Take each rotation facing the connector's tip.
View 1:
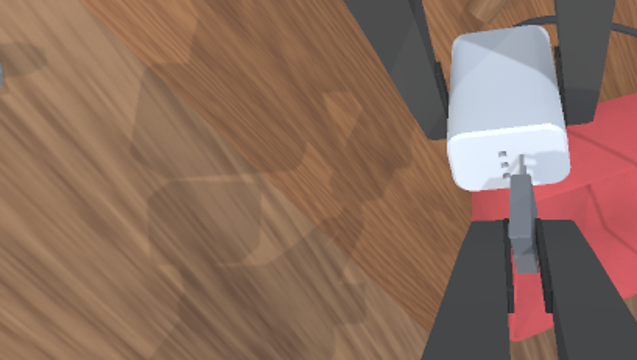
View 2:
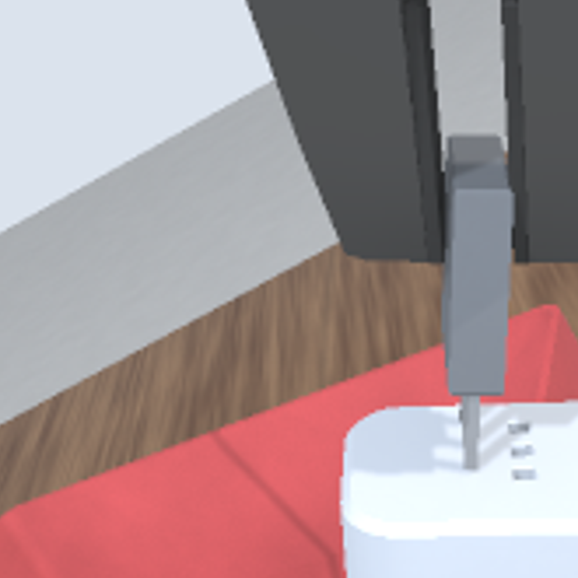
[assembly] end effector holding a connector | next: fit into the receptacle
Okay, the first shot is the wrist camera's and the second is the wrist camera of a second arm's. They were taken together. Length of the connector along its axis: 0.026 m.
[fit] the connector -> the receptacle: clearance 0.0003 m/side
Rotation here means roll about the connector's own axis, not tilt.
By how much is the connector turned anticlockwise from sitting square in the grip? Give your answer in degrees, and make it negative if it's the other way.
-8
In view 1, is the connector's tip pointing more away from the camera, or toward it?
away
